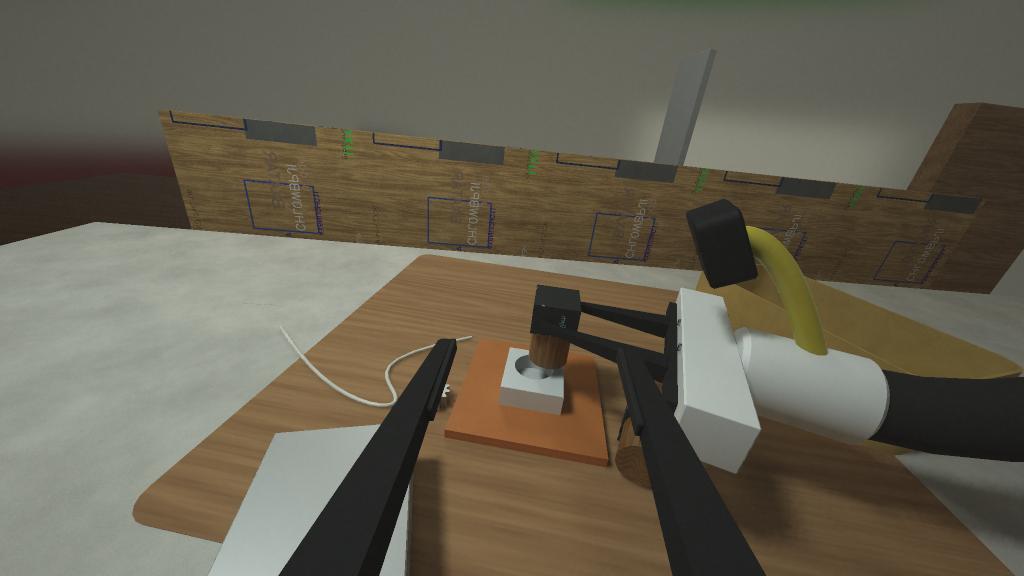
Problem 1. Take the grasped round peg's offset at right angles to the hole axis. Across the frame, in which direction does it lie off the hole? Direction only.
right

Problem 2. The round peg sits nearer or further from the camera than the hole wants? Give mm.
Further, 3.3 mm.

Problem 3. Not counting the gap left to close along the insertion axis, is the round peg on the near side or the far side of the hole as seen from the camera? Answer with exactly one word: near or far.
far
